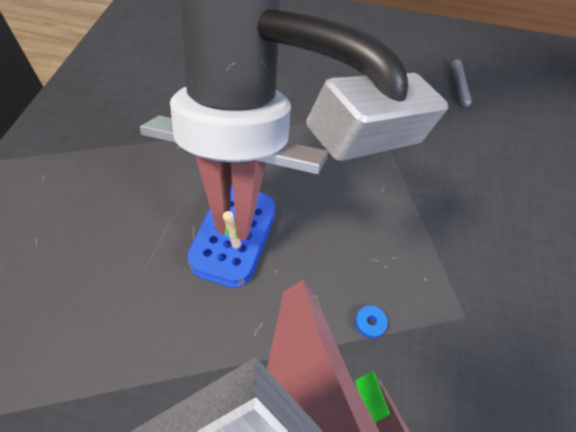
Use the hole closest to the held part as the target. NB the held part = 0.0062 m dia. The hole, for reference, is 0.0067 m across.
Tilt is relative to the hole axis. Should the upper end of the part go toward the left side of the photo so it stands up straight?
No

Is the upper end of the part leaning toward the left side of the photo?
Yes

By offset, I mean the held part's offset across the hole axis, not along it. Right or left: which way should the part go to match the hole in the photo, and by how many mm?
Right, 3.8 mm

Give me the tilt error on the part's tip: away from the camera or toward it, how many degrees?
Toward the camera, 4°

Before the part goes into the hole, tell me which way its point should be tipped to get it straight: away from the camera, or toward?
Away

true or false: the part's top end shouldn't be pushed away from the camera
true
